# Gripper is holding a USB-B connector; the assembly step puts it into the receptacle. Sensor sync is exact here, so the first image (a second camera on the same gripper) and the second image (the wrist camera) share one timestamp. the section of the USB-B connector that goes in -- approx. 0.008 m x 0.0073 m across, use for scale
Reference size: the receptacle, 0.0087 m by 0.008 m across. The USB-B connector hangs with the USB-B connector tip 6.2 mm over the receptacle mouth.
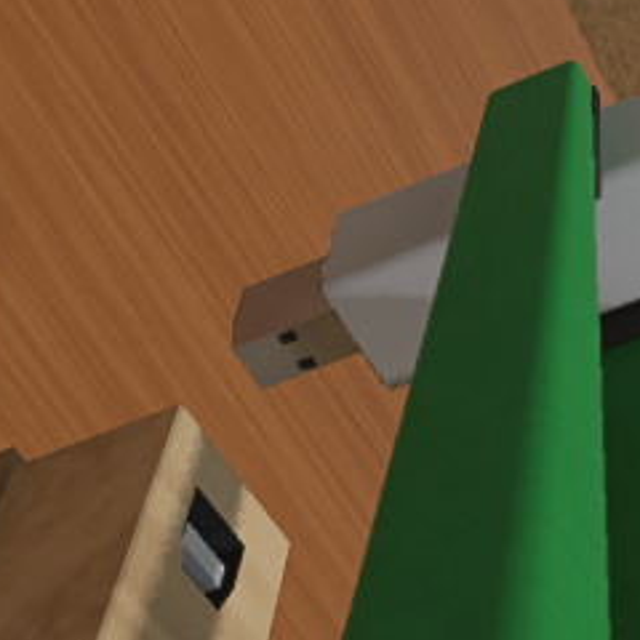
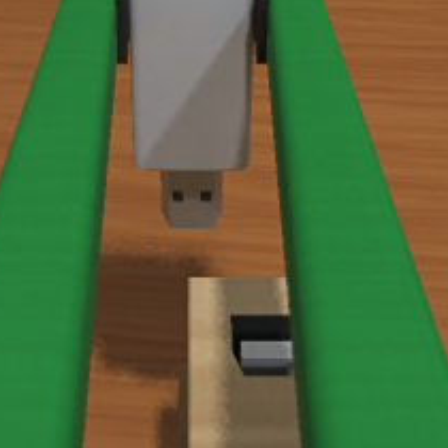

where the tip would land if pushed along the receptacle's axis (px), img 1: (199, 364)
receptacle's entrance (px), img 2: (268, 345)
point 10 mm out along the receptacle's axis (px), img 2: (270, 286)
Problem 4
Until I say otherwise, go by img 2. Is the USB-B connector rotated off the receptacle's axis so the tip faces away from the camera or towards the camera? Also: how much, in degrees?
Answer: 0 degrees
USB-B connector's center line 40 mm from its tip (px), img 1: (625, 200)
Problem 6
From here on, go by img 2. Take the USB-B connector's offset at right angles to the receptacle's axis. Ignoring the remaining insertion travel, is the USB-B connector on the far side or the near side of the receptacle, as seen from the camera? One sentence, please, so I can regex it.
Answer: It is on the far side.
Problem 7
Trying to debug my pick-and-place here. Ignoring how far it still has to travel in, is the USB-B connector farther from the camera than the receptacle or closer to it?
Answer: Farther
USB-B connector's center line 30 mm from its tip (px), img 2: (191, 21)
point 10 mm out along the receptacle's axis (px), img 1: (306, 518)
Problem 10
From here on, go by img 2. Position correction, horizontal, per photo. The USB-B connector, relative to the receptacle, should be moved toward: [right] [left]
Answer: Right
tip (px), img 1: (253, 343)
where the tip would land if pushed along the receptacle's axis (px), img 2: (191, 241)
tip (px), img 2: (191, 206)
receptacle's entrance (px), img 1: (211, 552)
